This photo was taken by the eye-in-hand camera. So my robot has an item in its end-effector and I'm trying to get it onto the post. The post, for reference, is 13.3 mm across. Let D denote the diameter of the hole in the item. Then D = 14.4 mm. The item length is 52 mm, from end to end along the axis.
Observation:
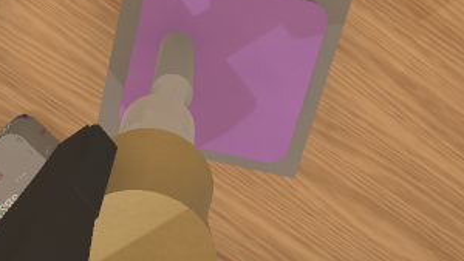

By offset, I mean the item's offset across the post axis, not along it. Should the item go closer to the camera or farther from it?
Farther
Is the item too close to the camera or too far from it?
Too close
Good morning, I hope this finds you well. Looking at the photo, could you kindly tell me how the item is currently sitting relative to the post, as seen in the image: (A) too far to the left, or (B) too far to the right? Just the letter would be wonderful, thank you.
A
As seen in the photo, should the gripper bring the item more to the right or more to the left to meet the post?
It should bring it more to the right.
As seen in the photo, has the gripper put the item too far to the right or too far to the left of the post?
It has put it too far to the left.
